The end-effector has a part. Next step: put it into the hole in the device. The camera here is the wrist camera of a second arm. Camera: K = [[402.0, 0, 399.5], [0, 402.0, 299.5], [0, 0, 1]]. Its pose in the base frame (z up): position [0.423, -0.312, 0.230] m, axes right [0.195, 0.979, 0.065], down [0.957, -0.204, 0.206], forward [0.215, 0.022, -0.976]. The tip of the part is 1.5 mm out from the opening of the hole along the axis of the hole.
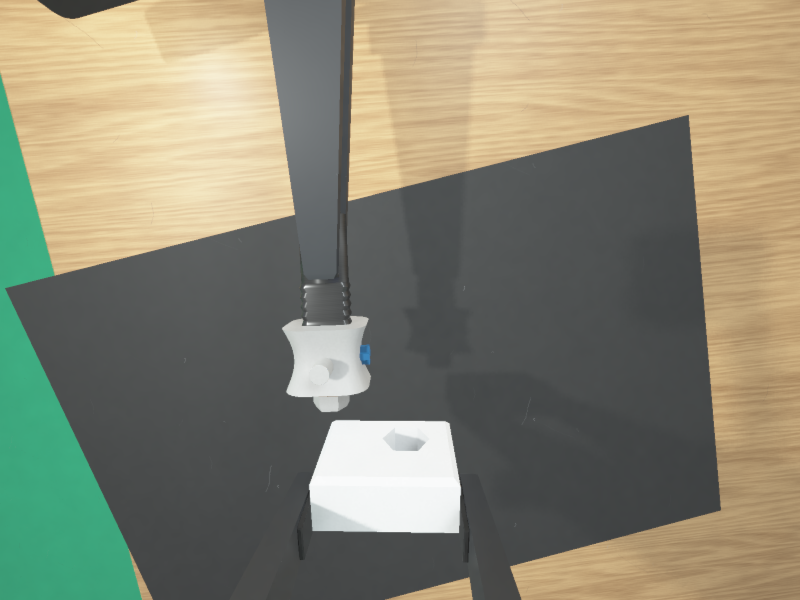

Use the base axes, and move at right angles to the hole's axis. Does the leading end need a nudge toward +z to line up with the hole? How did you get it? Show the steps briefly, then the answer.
Move to the right ≈ 24.2 mm, along [0.19, 0.98, -0.03]
Move further from the camera ≈ -20.3 mm, along [-0.03, -0.03, -1.00]
z: 24.2 × -0.03 + -20.3 × -1.0 = 19.6 mm
=> Yes

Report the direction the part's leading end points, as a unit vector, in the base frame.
[0.98, -0.17, 0.09]

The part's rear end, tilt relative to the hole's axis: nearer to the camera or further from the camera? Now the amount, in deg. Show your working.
Leading end at [331, 406]
30 mm back along its center line: [327, 323]
If it were straight, that would be at [327, 325]
The difference has a component of 3.0 px further from the camera
At about 0.88 px/mm, that's 3.0 / 0.88 = 3.4 mm
Its rear end leans asin(3.4 / 30) = 7° that way, so its leading end points nearer to the camera
=> Further, 7°

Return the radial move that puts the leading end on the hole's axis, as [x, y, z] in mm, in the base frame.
[5.1, 24.2, 19.5]

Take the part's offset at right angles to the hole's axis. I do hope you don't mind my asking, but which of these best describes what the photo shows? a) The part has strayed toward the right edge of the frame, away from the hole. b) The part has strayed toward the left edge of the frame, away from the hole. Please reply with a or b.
b

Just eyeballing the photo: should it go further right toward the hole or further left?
It should go further right.

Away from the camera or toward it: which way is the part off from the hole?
away

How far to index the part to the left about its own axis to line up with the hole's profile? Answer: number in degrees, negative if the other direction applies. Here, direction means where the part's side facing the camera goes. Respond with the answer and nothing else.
2
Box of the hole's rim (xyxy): [383, 427, 428, 450]
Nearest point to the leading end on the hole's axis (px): [405, 434]
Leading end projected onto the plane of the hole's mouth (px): [332, 410]
